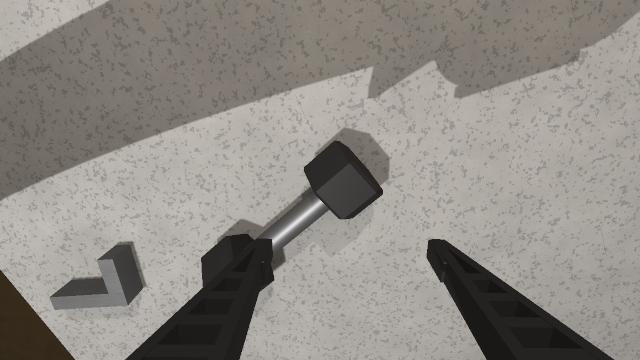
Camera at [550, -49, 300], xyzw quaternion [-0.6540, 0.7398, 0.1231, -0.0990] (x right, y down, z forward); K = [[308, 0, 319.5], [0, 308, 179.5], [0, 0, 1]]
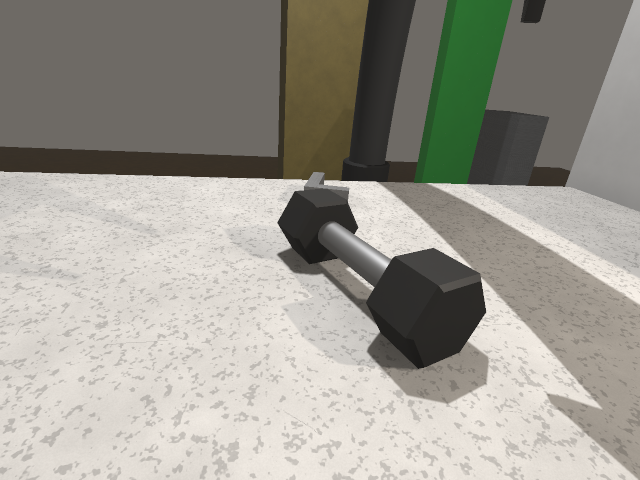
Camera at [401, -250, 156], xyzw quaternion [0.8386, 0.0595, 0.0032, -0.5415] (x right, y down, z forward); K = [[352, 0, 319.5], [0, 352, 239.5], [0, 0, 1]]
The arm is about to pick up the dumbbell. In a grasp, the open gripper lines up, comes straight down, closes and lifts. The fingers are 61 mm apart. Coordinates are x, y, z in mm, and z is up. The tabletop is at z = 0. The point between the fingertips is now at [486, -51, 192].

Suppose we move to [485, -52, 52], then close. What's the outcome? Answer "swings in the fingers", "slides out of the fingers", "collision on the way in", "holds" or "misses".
slides out of the fingers
